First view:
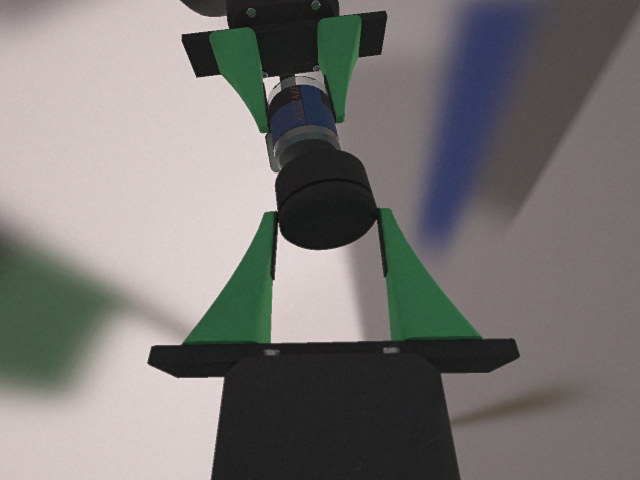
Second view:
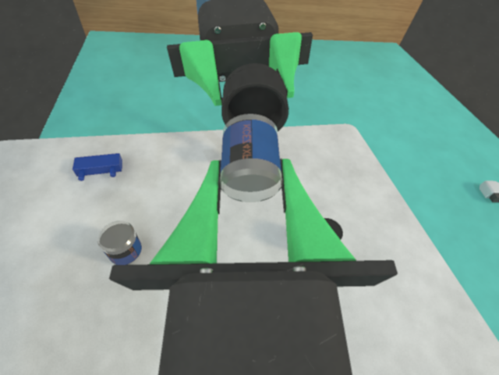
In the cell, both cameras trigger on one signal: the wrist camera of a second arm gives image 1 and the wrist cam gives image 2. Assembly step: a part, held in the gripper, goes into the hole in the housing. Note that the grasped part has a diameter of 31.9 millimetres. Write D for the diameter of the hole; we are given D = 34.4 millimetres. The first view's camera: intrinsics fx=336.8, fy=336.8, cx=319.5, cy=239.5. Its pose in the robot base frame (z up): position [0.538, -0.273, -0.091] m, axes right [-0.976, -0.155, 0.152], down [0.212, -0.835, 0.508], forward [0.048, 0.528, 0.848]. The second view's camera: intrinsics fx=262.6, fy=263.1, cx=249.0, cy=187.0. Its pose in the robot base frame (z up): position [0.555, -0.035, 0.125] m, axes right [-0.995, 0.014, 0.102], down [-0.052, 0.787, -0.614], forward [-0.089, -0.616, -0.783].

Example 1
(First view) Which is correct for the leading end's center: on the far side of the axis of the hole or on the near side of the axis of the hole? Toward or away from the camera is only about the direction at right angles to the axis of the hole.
near side

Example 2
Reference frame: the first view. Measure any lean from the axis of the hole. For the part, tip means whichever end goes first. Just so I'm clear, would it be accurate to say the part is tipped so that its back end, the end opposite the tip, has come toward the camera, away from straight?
Yes

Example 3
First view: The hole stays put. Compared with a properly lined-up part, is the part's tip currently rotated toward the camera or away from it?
The tip is rotated 7° away from the camera.
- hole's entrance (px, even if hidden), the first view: (320, 183)
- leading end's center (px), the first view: (308, 159)
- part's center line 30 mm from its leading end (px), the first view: (300, 112)
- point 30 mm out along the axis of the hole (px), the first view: (311, 138)
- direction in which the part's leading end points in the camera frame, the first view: [0.16, 0.89, -0.42]
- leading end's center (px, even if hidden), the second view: (250, 132)
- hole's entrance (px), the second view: (255, 114)
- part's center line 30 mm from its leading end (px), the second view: (250, 174)
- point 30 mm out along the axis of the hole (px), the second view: (256, 148)
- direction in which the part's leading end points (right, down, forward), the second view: [-0.01, -0.86, 0.51]
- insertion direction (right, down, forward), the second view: [-0.01, -0.79, 0.61]
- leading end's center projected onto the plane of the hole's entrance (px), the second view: (249, 116)
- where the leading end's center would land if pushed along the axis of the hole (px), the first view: (313, 182)
